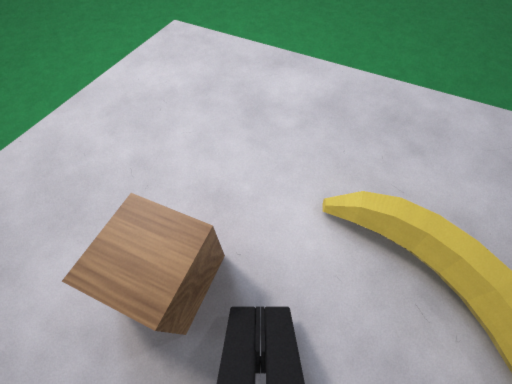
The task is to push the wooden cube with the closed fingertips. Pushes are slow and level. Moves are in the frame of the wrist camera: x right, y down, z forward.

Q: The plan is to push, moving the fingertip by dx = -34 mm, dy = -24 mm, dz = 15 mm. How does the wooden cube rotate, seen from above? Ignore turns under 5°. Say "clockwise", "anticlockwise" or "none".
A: anticlockwise

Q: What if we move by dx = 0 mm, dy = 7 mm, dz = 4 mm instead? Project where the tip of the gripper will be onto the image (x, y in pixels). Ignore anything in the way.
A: (260, 323)

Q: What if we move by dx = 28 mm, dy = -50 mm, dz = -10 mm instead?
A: (316, 225)
